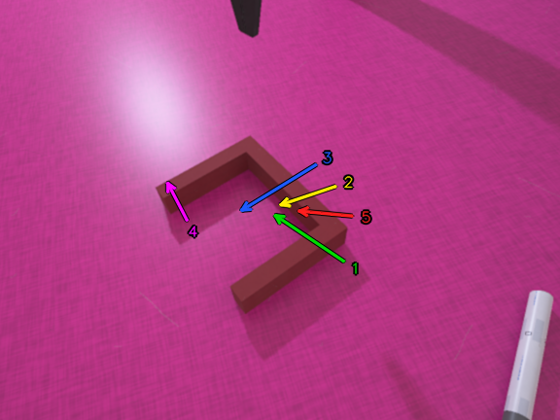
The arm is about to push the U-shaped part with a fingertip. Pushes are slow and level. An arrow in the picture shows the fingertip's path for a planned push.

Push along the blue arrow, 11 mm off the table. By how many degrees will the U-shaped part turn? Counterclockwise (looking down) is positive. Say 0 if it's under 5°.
12
